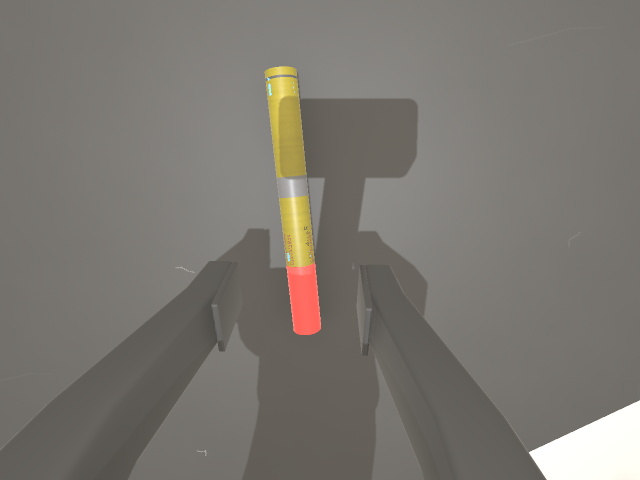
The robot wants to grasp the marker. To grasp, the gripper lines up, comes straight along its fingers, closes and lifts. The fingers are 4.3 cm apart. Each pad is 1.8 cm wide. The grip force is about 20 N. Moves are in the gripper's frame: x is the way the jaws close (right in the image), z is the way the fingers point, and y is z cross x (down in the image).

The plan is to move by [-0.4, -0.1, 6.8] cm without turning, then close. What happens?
It's held firmly, and lifts cleanly.

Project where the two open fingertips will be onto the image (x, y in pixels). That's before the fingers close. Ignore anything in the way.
[263, 209] and [342, 211]

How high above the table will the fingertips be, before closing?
0.9 cm
